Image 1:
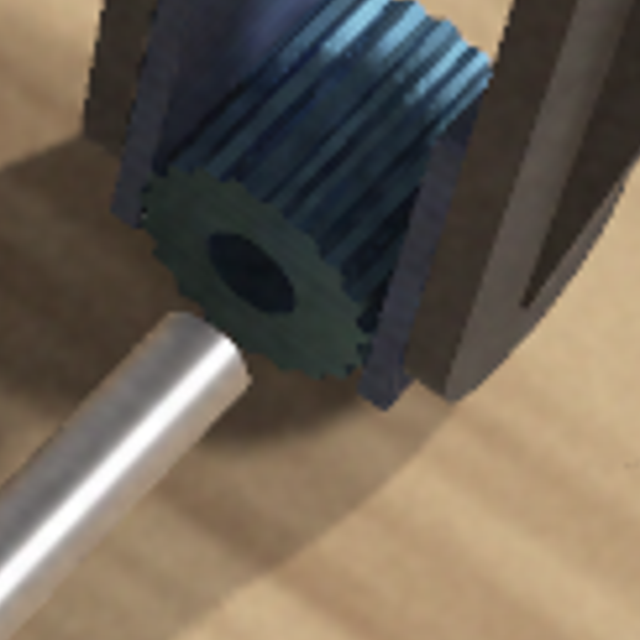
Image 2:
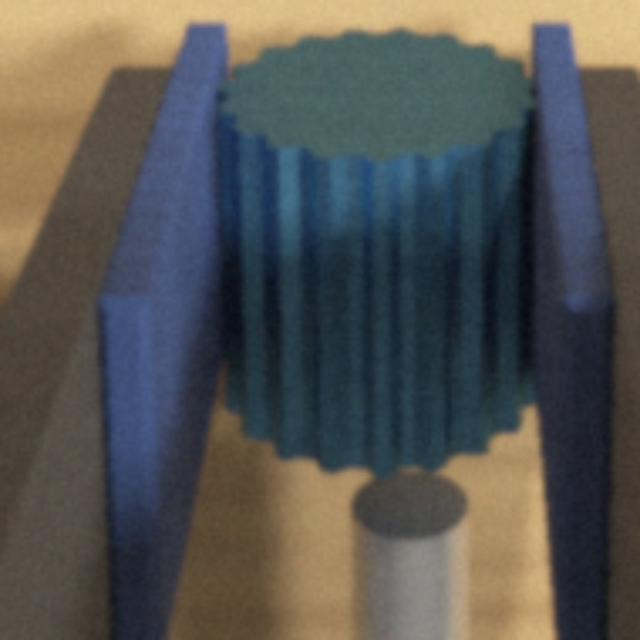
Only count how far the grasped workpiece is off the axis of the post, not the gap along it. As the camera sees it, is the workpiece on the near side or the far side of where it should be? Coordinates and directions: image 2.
the far side

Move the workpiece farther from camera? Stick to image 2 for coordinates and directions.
No

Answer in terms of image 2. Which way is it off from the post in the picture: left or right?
Left

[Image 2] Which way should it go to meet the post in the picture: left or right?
Right
